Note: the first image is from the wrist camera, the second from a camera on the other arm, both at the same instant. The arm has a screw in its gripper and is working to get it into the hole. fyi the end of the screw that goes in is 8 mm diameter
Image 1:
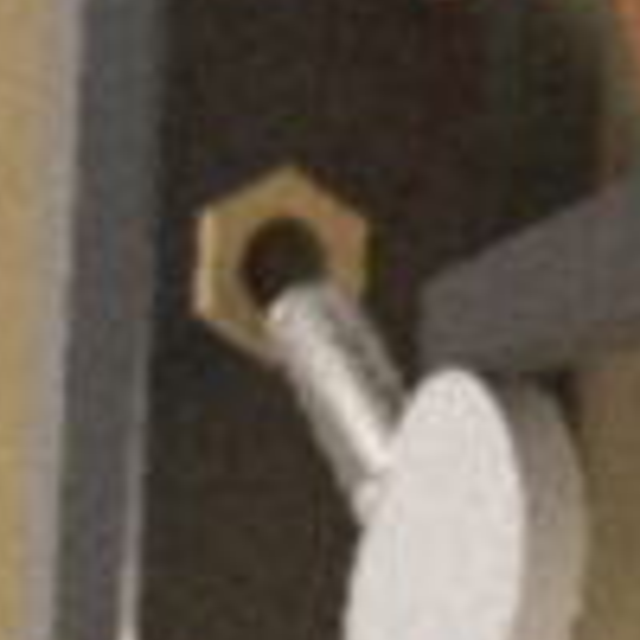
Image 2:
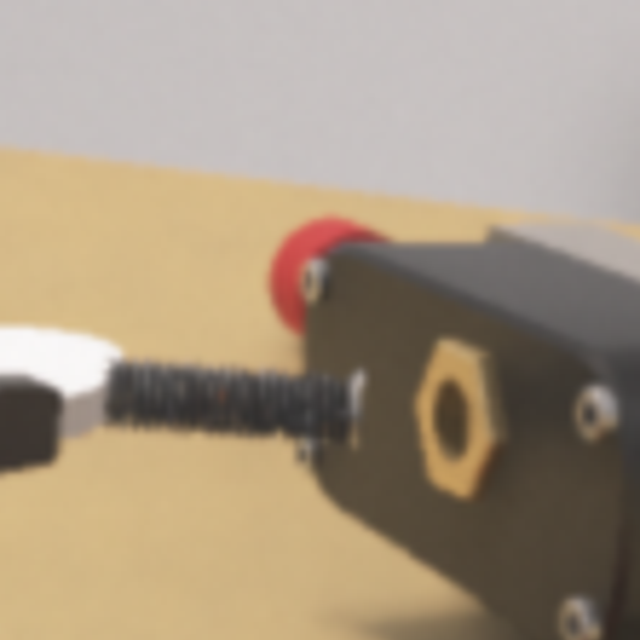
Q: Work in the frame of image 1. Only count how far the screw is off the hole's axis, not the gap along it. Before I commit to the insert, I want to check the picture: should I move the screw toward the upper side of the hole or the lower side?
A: Move it toward the upper side in the picture.
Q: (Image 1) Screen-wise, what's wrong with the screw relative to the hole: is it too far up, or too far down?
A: It's too far down on the screen.
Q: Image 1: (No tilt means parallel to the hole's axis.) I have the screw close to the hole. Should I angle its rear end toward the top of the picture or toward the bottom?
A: Top
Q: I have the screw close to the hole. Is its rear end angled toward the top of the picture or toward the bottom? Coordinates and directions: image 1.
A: Bottom
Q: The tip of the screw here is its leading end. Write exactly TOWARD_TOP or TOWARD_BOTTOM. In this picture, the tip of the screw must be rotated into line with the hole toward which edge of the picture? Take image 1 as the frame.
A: TOWARD_BOTTOM
